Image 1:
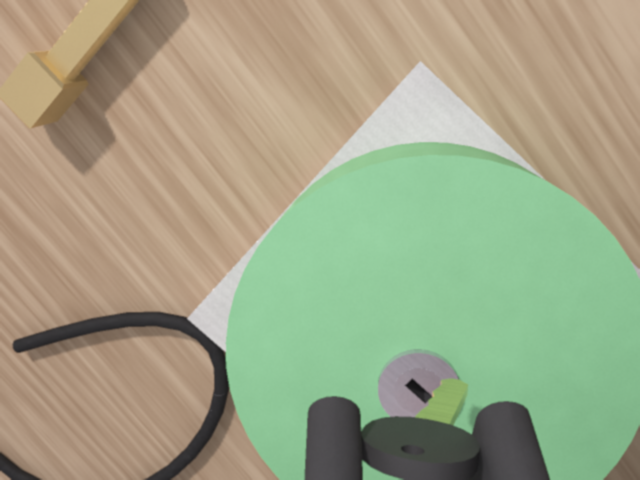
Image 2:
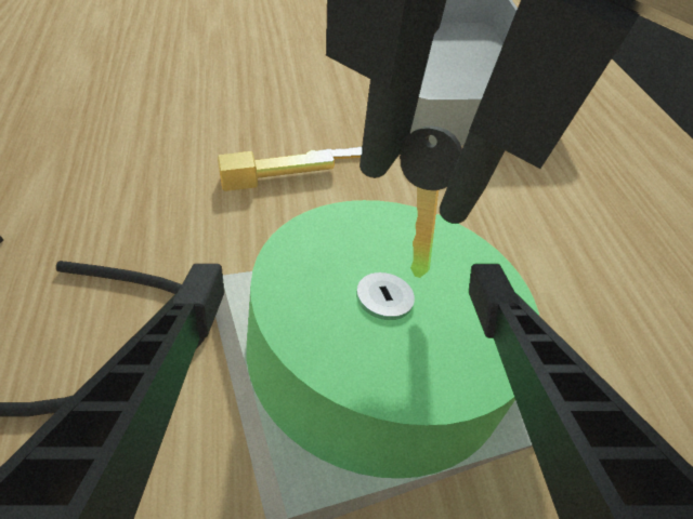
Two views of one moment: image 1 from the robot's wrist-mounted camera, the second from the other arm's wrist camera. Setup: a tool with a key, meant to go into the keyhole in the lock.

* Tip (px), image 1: (454, 384)
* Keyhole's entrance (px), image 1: (418, 391)
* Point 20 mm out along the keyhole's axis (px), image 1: (422, 432)
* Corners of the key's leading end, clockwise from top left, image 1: (450, 378), (459, 379), (458, 389), (449, 388)
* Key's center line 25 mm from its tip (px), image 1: (437, 414)
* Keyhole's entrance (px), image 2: (386, 293)
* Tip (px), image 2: (418, 275)
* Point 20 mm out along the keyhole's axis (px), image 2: (398, 254)
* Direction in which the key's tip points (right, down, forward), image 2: [-0.03, 0.89, 0.46]
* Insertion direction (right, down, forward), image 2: [-0.17, 0.71, 0.68]
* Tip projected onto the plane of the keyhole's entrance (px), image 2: (412, 292)
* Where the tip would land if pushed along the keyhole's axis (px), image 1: (451, 368)
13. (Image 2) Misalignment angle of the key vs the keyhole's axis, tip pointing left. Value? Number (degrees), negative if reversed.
-12
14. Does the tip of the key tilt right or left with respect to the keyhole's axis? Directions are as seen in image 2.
Right
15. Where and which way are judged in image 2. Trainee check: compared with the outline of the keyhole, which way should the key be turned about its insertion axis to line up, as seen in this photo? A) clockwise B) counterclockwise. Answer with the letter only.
A
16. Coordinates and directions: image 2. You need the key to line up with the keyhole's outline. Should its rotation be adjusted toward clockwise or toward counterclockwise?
It should be adjusted toward clockwise.
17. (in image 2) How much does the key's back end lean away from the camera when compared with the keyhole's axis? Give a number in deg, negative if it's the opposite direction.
+14
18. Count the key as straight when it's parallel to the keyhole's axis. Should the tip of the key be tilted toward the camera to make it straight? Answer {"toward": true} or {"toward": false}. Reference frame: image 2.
{"toward": false}
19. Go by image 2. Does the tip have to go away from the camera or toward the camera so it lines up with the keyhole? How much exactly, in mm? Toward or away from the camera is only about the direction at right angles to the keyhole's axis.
5 mm toward
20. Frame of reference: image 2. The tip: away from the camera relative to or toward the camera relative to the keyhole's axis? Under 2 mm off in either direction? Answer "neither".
Away
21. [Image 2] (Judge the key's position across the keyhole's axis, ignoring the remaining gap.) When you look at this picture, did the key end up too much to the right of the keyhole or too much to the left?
right
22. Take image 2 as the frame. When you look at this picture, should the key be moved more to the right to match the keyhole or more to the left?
left
